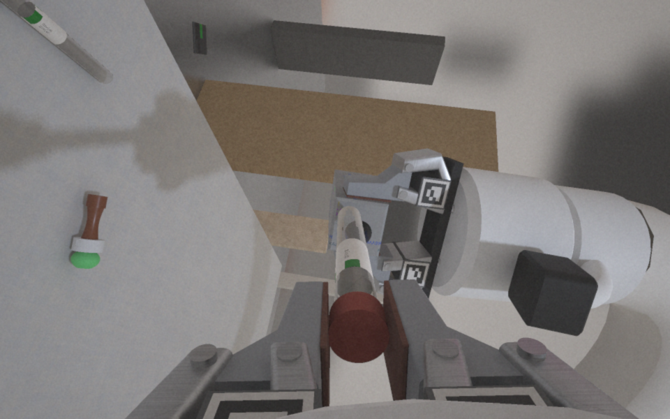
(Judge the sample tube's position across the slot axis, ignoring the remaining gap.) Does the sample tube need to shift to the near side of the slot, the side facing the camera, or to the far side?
far
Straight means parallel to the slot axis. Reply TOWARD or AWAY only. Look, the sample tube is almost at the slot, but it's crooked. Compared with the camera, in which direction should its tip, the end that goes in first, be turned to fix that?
TOWARD
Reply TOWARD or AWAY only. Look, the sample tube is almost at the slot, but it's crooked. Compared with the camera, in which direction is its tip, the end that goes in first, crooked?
AWAY
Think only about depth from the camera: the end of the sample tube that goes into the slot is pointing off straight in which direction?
Away from the camera
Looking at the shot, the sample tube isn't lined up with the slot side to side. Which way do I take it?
Right
